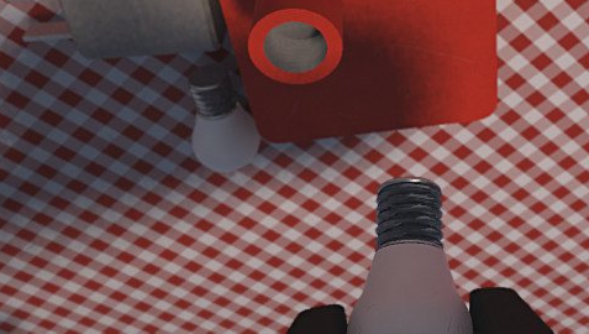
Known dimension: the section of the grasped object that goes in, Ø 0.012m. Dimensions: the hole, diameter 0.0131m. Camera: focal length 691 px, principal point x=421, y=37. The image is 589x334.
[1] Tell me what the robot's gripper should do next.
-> Swing the grasped object's back end 2.8° to the right and 18.2° nearer to the camera, pivoting on its leading end. Move the grasped object 21 mm to the left and 9 mm nearer to the camera. Then push it straight in.
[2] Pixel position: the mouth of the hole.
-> x=295, y=47
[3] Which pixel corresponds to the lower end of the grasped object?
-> x=408, y=189
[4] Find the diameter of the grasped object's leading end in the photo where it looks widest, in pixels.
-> 64 px
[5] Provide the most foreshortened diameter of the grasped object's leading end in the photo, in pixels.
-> 27 px
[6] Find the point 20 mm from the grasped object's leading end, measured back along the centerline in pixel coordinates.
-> x=410, y=304
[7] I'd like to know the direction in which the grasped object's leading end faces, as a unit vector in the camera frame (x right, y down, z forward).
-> [-0.02, -0.80, 0.60]
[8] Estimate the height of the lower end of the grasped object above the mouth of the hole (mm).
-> 32 mm
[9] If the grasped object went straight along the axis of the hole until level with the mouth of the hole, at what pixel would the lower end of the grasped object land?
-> x=397, y=79
